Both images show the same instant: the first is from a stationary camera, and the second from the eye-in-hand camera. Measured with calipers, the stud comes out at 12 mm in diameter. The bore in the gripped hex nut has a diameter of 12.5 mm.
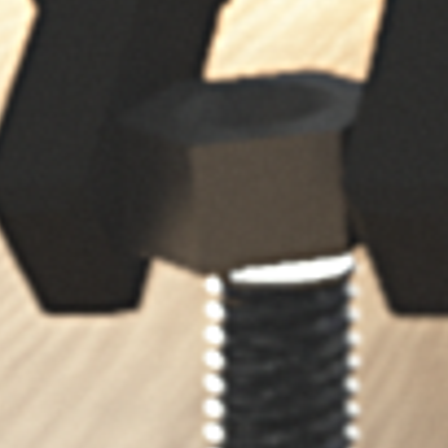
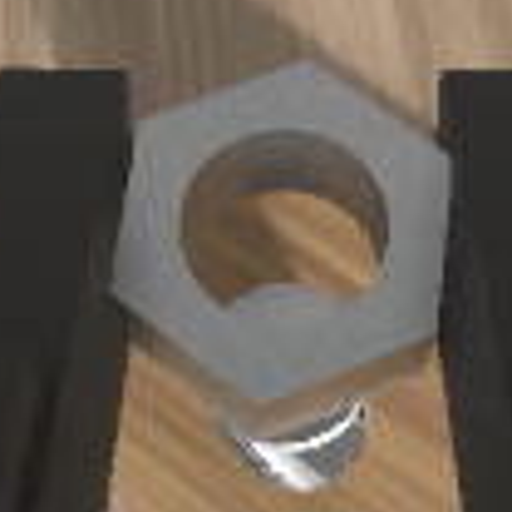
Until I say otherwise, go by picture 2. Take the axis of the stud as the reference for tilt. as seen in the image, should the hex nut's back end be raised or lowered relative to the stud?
it should be lowered.
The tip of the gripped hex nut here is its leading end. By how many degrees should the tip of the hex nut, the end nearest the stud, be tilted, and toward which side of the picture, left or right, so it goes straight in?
2° to the right
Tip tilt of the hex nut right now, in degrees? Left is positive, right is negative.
+2°
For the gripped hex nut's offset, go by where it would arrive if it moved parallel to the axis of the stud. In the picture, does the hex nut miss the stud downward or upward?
It misses upward in the picture.
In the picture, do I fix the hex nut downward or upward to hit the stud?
Fix it downward in the picture.
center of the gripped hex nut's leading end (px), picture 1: (264, 231)
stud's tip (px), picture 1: (284, 262)
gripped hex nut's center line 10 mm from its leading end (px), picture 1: (256, 107)
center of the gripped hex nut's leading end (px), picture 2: (283, 279)
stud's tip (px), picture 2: (285, 365)
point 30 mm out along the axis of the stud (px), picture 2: (263, 263)
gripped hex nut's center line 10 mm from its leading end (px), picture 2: (283, 226)
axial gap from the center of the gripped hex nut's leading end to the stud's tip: 4 mm
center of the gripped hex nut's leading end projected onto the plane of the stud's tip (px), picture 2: (285, 291)
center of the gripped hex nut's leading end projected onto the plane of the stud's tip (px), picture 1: (263, 277)
